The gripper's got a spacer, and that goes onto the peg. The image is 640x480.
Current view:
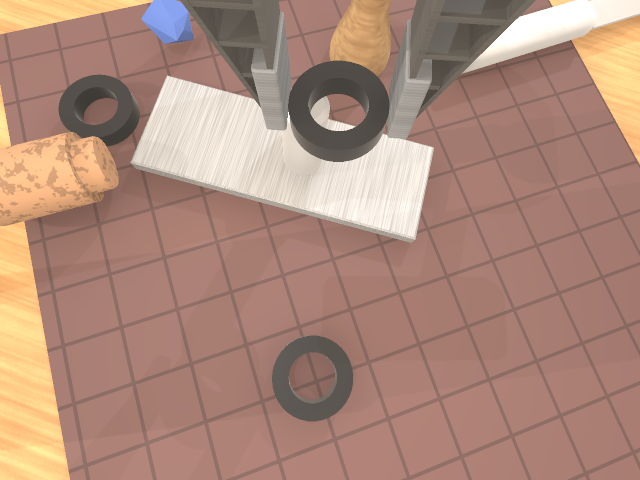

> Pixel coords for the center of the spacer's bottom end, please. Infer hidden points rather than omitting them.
(337, 118)
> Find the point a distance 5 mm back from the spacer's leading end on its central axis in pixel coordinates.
(338, 110)
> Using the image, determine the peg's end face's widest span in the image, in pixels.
39
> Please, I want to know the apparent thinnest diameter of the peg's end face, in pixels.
34
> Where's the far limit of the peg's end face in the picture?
(307, 86)
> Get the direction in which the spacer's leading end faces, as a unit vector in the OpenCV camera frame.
[0.00, 0.24, 0.97]
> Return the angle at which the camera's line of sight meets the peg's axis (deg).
33.2
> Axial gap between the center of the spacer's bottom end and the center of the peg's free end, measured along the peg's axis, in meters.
0.0012 m
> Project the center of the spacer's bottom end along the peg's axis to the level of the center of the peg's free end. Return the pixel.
(337, 120)
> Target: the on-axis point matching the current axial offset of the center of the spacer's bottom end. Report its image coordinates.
(305, 101)
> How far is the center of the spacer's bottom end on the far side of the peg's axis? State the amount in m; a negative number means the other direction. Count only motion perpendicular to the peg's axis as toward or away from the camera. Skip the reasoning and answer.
-0.0049
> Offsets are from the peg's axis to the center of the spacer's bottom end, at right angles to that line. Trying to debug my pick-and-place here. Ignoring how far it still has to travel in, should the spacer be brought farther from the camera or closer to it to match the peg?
Farther
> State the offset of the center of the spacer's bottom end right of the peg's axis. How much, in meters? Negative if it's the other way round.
+0.0114
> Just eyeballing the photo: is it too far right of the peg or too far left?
It's too far right.
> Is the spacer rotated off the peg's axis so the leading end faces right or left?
Right
